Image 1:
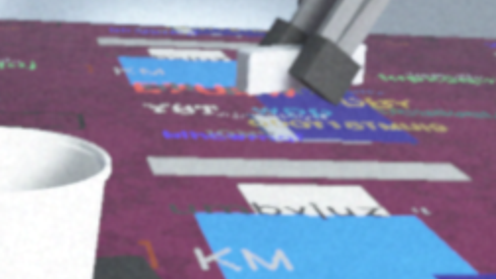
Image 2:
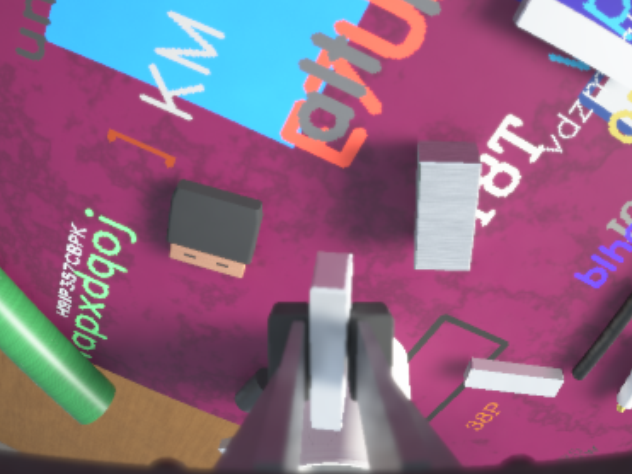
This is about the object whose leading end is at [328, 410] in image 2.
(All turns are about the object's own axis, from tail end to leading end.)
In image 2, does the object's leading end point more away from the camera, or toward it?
away
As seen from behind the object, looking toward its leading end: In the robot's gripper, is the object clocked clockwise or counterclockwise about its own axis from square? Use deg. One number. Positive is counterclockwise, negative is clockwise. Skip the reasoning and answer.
-7
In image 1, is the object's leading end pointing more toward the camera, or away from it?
toward
